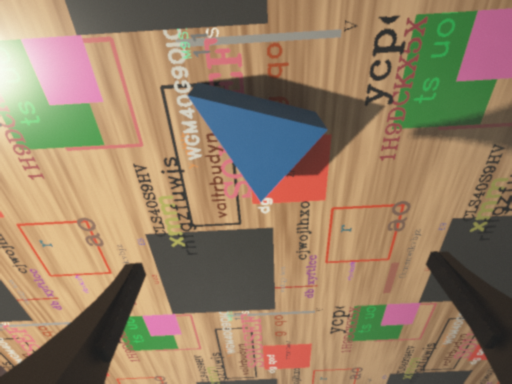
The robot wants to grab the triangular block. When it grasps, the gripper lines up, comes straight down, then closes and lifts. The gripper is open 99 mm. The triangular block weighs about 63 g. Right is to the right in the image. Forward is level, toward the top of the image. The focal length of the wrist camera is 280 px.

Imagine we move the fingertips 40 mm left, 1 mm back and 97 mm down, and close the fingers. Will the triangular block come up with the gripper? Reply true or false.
false
